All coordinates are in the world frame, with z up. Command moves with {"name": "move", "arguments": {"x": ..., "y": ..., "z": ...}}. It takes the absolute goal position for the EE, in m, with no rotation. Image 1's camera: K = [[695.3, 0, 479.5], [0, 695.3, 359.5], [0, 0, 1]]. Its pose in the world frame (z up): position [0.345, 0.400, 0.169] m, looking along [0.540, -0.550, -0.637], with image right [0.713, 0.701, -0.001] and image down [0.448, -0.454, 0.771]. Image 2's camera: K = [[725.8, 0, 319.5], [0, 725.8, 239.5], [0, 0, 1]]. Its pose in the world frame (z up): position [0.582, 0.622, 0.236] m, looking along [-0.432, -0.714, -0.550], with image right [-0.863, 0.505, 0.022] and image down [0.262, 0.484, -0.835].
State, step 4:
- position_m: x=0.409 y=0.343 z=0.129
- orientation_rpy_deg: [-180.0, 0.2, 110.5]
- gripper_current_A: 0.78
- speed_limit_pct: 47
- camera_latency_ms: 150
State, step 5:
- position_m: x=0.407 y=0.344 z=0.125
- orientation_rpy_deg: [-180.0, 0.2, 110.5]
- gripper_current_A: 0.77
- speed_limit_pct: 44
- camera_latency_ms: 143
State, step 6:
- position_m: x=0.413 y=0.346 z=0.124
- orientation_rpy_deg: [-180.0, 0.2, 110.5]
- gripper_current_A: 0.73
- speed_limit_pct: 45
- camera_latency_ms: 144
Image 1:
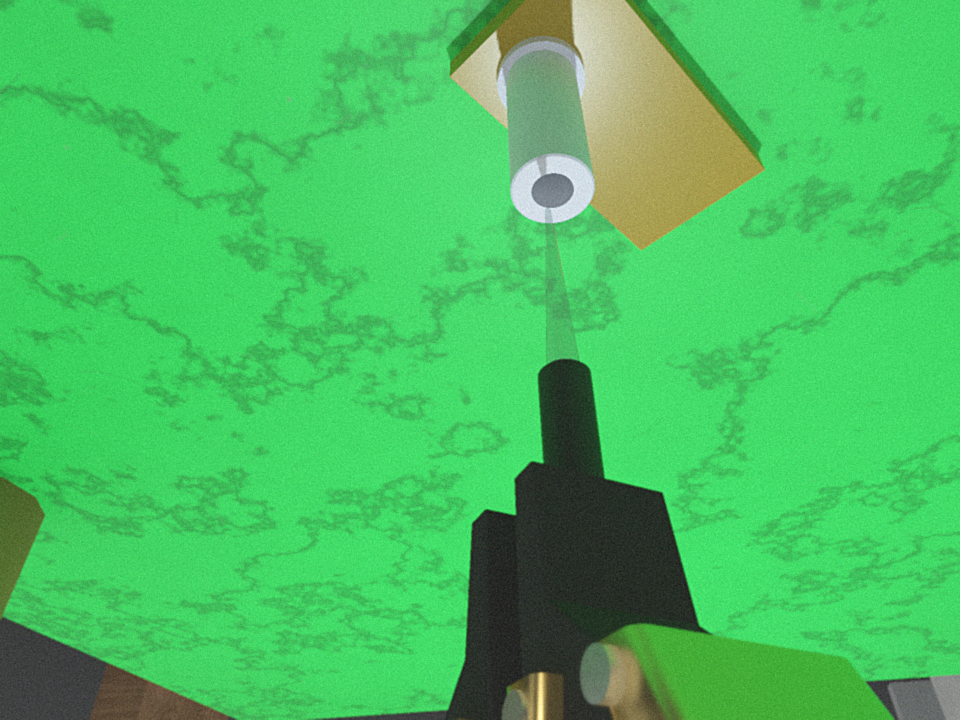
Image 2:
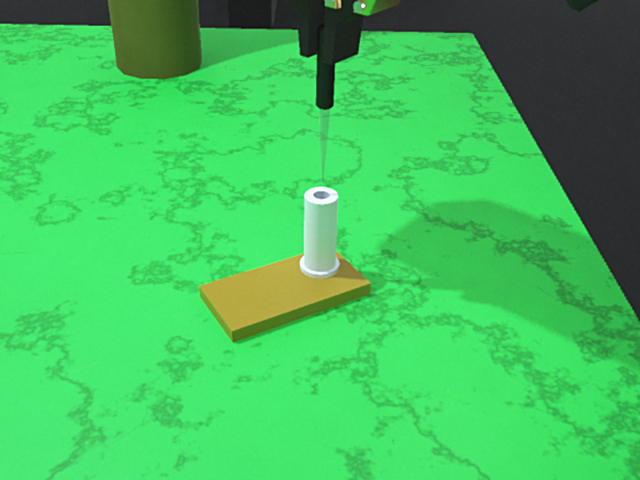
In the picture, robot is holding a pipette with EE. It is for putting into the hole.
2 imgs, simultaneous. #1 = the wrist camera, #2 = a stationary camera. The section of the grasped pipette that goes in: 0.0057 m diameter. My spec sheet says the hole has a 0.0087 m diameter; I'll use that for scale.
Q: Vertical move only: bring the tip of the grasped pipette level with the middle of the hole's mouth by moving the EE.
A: {"name": "move", "arguments": {"x": 0.413, "y": 0.346, "z": 0.118}}
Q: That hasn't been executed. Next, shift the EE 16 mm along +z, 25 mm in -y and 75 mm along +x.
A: {"name": "move", "arguments": {"x": 0.488, "y": 0.321, "z": 0.140}}
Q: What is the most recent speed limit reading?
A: 45%
